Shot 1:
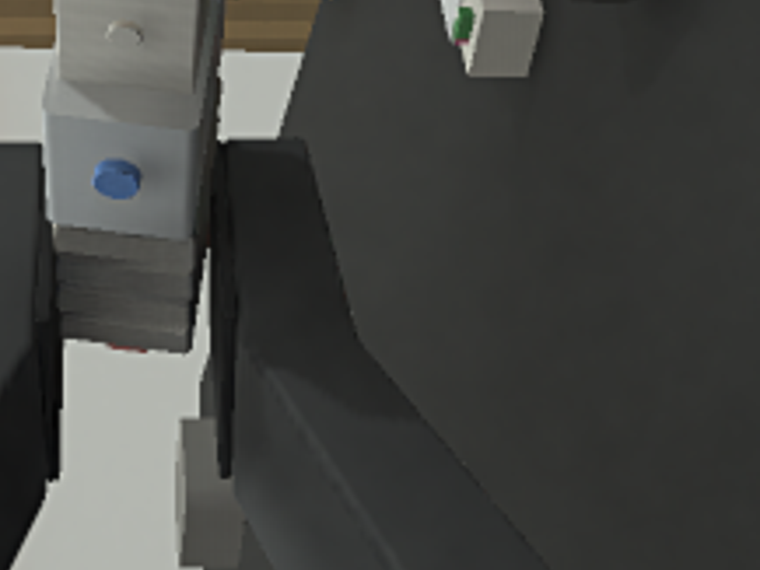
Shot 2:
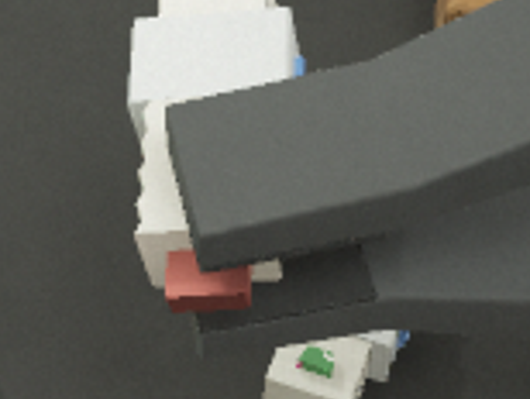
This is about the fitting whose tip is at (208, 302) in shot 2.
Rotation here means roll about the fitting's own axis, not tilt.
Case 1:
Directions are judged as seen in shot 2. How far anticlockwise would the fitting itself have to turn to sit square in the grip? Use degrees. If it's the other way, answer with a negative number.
-9
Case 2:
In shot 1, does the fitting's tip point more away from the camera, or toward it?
away
